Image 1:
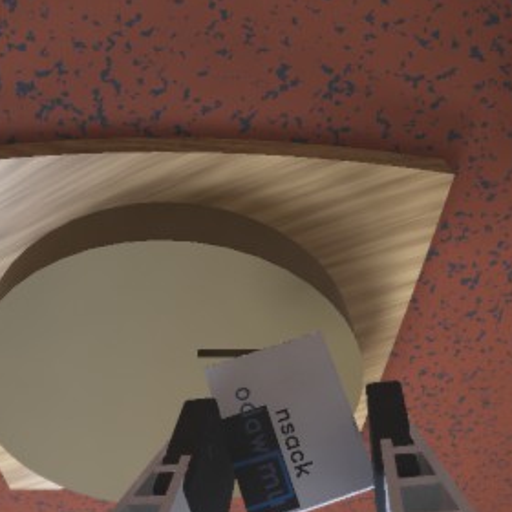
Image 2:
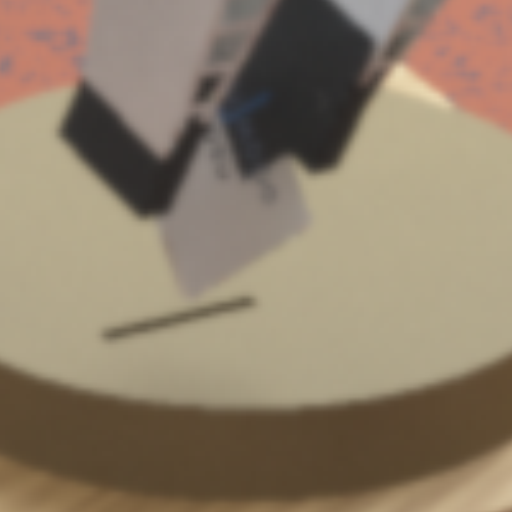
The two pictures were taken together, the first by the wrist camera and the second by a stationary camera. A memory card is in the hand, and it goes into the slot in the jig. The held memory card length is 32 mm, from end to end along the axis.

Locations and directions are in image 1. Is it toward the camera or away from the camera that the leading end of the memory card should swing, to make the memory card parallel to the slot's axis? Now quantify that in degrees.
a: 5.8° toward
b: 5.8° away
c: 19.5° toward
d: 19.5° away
d
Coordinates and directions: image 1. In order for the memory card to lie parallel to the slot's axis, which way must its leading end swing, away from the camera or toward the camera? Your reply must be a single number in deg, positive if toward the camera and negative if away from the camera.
-19.5
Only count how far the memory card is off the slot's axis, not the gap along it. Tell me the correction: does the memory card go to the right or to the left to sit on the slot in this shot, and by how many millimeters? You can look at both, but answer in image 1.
To the left, 3.1 millimeters
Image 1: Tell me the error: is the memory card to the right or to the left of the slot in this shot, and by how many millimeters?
To the right, 3.1 millimeters
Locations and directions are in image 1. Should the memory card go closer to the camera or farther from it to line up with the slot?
Farther
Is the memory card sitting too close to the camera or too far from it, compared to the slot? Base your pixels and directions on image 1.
Too close
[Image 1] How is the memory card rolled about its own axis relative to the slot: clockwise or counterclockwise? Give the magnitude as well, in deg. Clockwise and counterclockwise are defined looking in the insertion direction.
14.9° counterclockwise
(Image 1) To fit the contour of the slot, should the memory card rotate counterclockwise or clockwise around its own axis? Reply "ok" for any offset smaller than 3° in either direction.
Clockwise
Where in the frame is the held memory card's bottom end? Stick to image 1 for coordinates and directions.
(262, 350)
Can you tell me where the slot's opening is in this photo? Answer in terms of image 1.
(248, 353)
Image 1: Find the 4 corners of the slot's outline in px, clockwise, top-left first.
(197, 349), (299, 348), (297, 356), (197, 357)
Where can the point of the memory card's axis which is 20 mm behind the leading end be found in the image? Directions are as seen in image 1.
(294, 445)
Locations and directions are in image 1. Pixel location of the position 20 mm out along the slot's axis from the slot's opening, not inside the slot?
(256, 418)
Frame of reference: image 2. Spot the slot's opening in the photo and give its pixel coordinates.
(179, 318)
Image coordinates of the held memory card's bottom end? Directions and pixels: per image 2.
(249, 262)
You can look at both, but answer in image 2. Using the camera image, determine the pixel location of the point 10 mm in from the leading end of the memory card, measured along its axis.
(226, 198)
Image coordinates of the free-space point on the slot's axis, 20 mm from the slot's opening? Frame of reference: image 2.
(182, 195)
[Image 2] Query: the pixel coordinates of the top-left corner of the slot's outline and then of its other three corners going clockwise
(98, 332), (250, 295), (260, 304), (107, 341)
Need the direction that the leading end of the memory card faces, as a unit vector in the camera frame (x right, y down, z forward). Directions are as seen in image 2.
[0.30, 0.92, 0.26]
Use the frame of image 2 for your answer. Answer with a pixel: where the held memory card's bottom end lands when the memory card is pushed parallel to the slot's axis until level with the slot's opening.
(245, 378)
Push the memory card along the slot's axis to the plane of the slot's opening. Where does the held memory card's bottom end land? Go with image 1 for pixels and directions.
(254, 290)
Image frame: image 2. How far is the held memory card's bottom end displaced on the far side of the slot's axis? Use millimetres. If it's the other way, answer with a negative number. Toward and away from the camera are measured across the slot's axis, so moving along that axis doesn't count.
-17.2
